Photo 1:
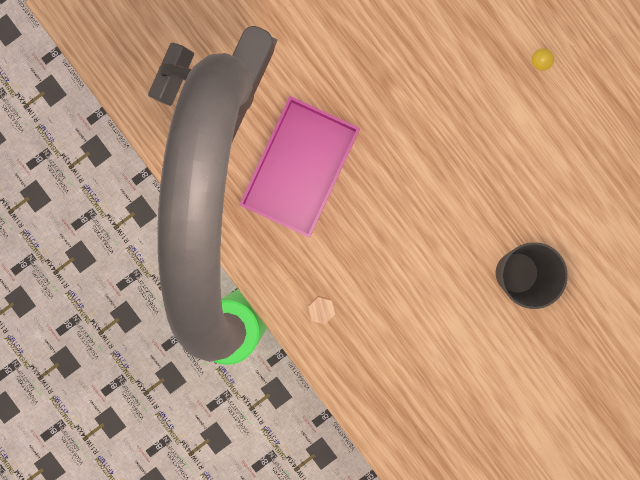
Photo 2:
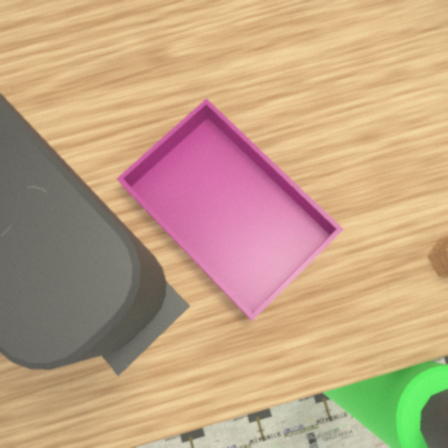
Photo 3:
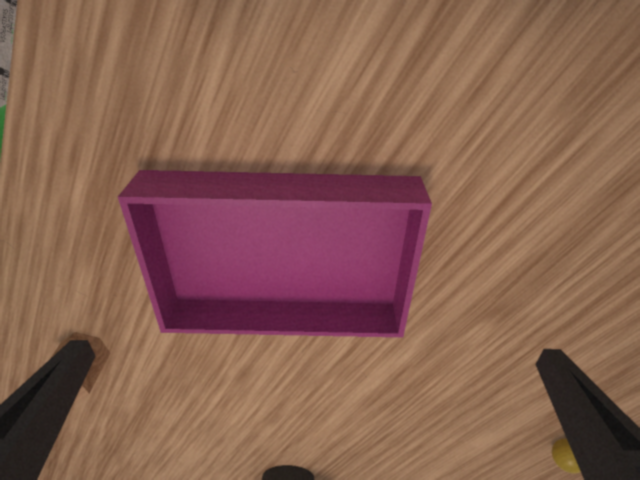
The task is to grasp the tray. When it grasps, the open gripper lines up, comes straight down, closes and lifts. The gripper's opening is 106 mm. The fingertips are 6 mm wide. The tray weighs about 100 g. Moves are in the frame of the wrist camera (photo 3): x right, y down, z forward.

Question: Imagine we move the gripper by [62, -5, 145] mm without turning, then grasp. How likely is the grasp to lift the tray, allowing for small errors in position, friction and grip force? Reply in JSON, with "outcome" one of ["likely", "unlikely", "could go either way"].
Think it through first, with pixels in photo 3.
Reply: Open fingertips: [332, 273] and [510, 277]
Their height above the table: 35 mm
Way in: clear.
Between the pads: nothing. They close 3 mm short of it.
Answer: {"outcome": "unlikely"}
